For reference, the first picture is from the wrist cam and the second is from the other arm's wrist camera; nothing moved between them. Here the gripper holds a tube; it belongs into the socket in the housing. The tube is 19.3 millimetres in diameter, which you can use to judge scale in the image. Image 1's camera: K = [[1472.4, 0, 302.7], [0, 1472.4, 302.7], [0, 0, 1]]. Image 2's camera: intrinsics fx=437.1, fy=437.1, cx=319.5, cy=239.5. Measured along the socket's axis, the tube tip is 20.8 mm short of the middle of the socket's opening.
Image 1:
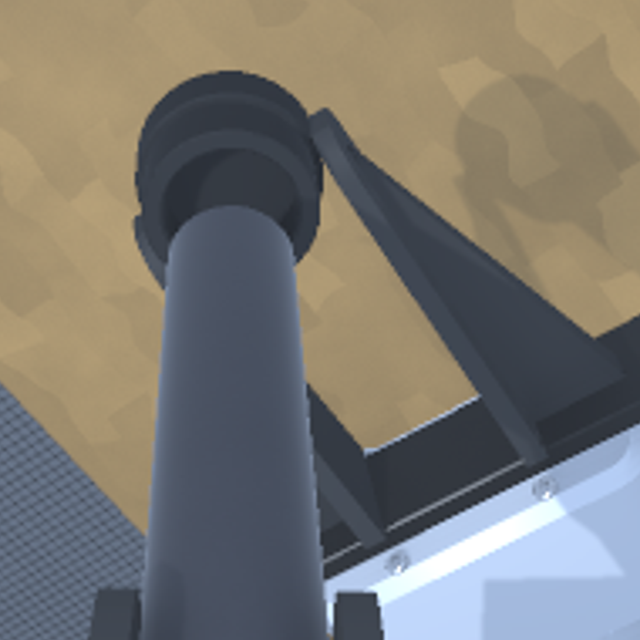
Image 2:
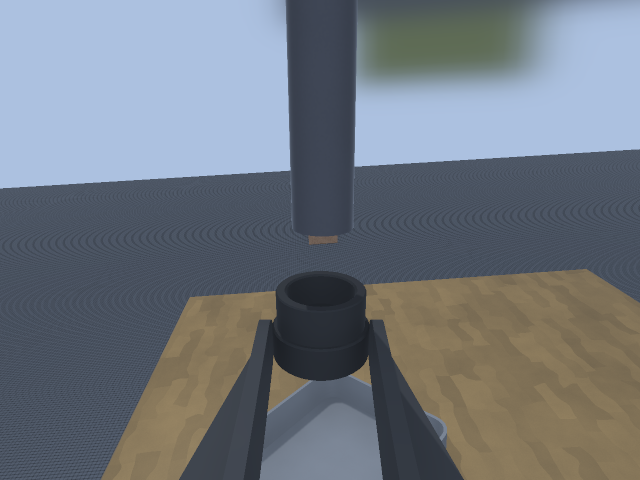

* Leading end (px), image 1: (231, 263)
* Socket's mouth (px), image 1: (231, 214)
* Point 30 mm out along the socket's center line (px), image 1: (235, 302)
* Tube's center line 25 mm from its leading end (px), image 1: (231, 345)
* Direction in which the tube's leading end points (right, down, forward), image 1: [-0.05, -0.47, 0.88]
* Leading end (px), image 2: (322, 226)
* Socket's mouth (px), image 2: (320, 289)
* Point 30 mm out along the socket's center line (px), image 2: (321, 199)
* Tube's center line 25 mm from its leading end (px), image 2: (322, 145)
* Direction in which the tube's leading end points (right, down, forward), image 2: [0.01, 0.95, 0.32]
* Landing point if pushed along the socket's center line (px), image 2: (322, 286)
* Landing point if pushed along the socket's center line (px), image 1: (228, 204)

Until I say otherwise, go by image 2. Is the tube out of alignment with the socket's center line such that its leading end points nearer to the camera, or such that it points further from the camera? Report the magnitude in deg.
1.3° nearer

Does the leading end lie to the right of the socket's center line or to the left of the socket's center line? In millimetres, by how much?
0.5 mm right

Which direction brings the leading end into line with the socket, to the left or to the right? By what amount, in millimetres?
0.5 mm left

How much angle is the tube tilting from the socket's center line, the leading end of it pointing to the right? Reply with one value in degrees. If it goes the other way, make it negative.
0.3

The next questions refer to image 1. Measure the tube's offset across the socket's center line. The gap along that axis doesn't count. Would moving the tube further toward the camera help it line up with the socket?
No

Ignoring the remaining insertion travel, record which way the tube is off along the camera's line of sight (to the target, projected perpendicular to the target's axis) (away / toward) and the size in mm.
Toward, 1.7 mm
